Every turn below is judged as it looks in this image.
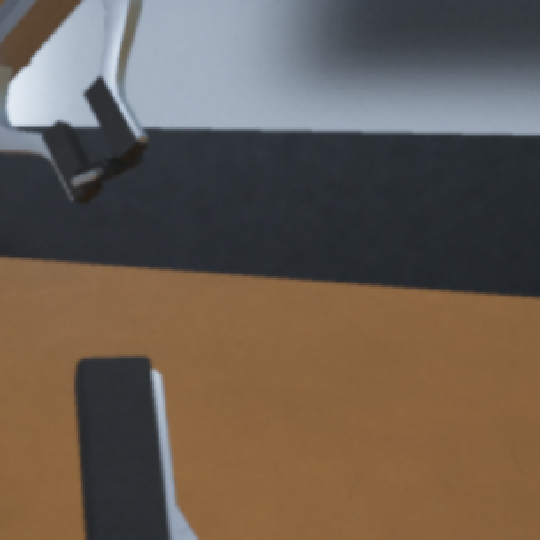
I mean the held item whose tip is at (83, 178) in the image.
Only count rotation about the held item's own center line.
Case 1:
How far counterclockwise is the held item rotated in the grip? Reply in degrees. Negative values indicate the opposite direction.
-19.7
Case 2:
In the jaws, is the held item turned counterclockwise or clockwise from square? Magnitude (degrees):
Clockwise, 19.7 deg
